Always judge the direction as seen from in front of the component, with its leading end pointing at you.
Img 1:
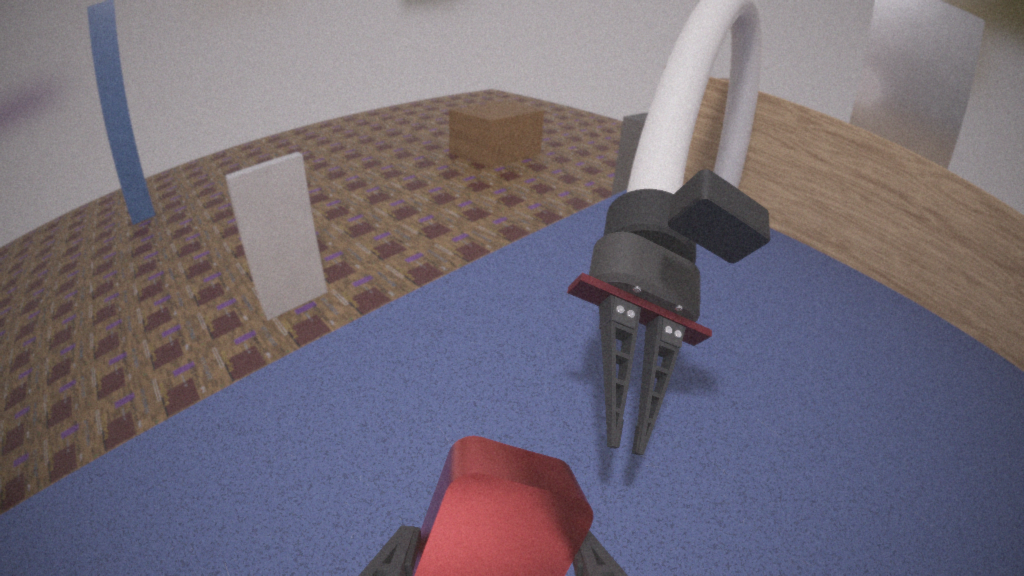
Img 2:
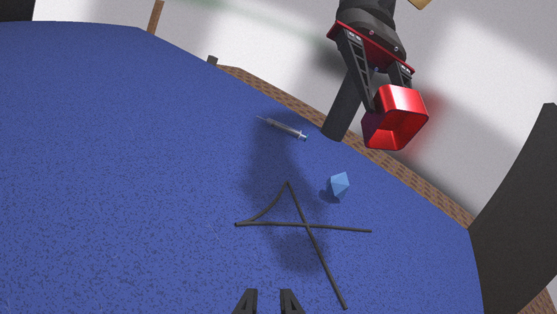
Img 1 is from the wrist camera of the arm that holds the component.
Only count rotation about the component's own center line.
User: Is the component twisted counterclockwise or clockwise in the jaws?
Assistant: counterclockwise
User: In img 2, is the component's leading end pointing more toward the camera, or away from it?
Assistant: toward
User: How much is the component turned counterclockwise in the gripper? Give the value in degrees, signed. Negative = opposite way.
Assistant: 19.1
